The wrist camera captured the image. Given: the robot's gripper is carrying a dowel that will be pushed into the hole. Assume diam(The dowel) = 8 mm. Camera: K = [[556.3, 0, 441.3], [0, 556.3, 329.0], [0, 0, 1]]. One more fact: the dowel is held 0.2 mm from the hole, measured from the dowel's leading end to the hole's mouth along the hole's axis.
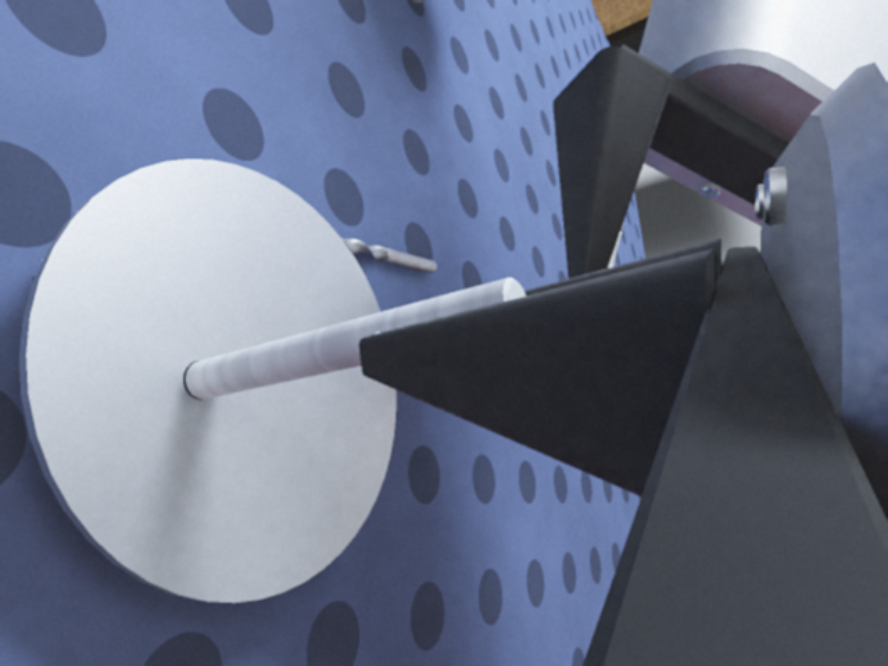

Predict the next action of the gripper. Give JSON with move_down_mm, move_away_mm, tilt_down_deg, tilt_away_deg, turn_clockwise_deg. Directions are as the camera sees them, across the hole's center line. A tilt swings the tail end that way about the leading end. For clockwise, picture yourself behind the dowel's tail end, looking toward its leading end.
{"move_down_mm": -0.1, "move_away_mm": 0.0, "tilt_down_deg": 0, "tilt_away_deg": 0, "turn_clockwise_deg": 0}

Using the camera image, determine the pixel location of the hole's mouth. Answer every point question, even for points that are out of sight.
(200, 380)

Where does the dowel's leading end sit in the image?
(201, 380)

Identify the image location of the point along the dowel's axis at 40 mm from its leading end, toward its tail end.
(349, 344)

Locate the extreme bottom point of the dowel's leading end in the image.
(205, 396)

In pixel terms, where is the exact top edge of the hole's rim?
(196, 361)

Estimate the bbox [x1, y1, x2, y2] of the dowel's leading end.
[186, 364, 215, 396]

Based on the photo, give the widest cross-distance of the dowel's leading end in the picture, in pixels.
32 px

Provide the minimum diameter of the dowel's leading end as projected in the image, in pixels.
28 px

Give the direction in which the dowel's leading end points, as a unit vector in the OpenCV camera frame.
[-0.85, 0.20, 0.49]

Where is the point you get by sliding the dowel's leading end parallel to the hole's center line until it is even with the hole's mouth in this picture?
(200, 380)
